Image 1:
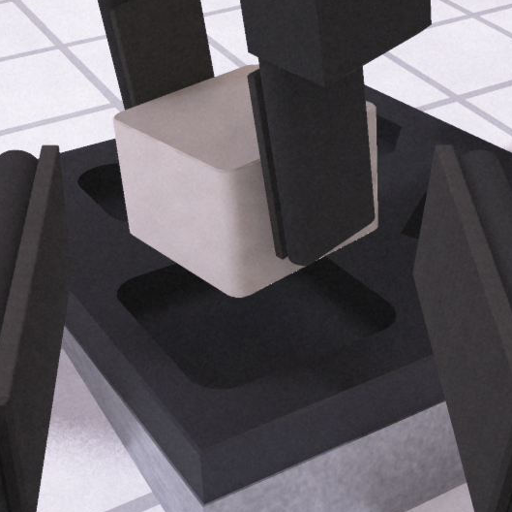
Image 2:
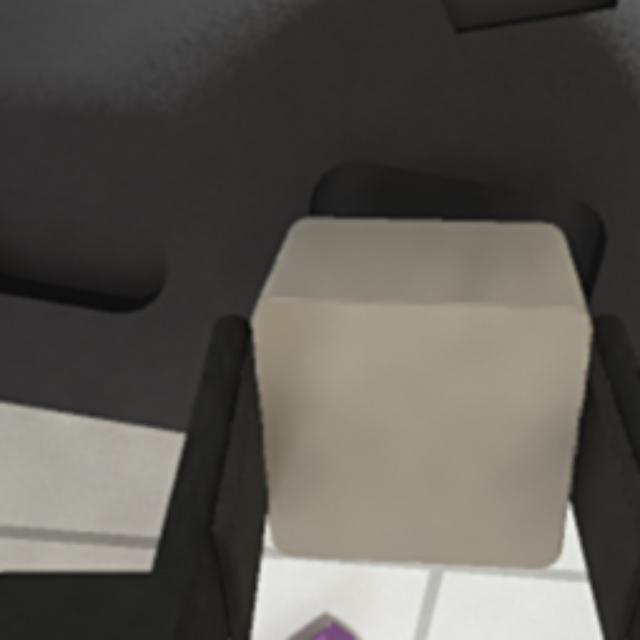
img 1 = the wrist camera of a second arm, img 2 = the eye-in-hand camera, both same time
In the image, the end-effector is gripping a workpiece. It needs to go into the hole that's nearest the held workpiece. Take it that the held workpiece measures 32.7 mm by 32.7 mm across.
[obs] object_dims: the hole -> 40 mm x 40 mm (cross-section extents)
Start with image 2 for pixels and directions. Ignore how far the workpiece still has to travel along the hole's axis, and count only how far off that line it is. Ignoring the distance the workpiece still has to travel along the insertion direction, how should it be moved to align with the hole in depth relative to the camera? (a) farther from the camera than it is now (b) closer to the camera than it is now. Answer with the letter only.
a
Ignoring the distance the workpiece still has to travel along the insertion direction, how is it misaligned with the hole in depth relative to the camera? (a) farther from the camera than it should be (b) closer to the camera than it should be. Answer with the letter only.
b
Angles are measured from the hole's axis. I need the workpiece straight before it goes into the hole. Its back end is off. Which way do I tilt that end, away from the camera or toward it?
Toward the camera.
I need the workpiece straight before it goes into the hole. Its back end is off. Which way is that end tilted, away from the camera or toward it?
Away from the camera.
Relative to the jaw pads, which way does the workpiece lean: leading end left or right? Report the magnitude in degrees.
Right, 4°
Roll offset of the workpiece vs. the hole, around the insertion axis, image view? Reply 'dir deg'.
ccw 9
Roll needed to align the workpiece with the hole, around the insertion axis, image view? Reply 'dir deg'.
cw 9
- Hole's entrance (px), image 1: (251, 301)
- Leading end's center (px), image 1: (251, 228)
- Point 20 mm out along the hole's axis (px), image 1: (246, 202)
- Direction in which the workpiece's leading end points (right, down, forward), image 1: [0.10, 0.88, 0.47]
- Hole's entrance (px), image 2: (438, 318)
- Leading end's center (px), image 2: (422, 343)
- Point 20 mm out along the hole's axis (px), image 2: (438, 386)
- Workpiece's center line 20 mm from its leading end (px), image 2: (417, 432)
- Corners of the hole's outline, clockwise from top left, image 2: (316, 153), (618, 206), (543, 459), (283, 414)
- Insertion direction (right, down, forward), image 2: [0.07, -0.46, 0.89]
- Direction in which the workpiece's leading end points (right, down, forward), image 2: [0.07, -0.49, 0.87]
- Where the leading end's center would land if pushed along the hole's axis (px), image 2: (424, 302)
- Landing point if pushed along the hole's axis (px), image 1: (254, 292)
